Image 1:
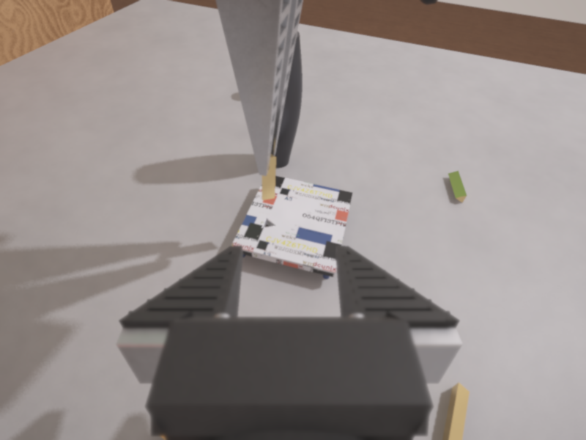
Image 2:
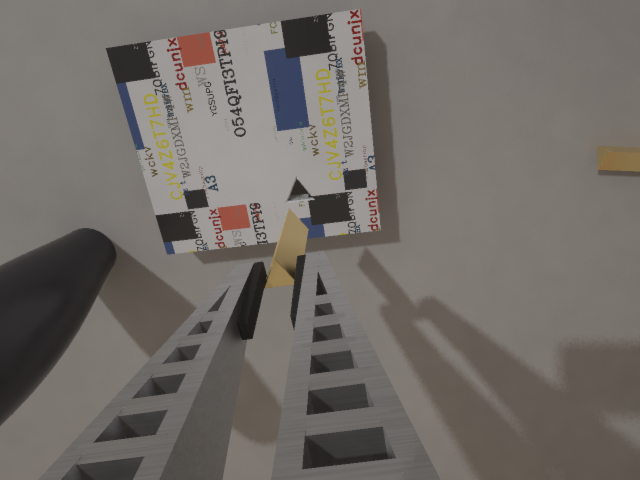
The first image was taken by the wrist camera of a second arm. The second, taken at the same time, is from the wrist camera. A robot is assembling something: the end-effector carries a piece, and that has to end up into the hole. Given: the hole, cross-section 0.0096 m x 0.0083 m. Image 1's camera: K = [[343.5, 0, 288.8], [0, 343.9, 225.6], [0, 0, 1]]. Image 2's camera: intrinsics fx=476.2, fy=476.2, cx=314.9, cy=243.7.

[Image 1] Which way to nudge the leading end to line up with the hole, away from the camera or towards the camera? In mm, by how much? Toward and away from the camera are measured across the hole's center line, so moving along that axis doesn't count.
Towards, 0.6 mm
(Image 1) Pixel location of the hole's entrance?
(267,223)
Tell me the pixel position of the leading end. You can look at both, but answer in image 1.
(267,196)
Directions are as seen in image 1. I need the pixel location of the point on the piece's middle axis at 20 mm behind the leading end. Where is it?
(267,174)
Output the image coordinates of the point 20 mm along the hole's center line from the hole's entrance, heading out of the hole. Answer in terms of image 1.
(268,204)
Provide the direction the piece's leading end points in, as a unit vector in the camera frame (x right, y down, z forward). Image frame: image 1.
[-0.06, 0.68, 0.73]
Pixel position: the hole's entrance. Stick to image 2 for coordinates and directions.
(299,193)
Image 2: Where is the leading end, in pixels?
(292,223)
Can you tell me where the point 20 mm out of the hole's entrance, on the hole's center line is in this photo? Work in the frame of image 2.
(295,212)
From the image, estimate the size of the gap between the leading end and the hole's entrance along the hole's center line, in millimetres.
27.1 mm
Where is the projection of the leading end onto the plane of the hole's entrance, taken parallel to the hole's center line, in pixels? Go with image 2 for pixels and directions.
(298,195)
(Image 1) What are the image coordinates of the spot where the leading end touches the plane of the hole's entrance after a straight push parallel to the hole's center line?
(267,223)
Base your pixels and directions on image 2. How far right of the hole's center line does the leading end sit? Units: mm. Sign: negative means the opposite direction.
-0.2
